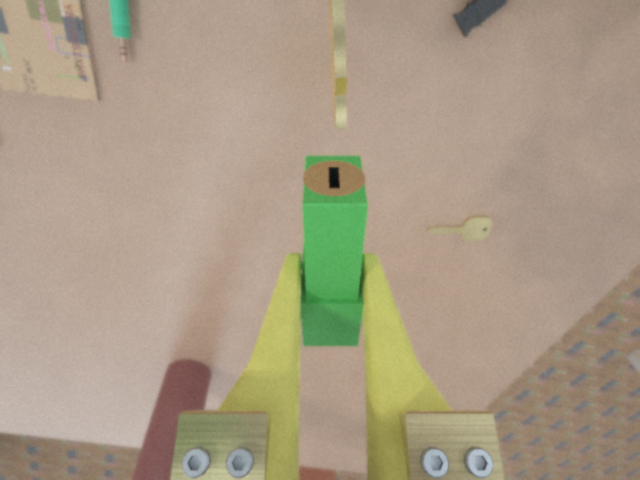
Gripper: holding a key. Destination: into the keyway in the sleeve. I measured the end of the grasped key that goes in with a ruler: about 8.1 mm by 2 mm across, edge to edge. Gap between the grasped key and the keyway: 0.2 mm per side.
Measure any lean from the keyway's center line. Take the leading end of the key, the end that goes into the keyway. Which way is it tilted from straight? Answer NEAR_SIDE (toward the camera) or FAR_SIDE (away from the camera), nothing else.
NEAR_SIDE
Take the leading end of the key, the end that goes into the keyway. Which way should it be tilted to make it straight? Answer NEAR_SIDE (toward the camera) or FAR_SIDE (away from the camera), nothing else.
FAR_SIDE
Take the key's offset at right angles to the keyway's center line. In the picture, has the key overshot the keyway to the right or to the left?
It has overshot to the right.
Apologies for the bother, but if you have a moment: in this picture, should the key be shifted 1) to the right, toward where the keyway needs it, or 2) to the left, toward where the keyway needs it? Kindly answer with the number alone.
2
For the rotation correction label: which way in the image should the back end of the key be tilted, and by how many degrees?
Right, 4°
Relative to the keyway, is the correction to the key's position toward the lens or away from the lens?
Away from the lens
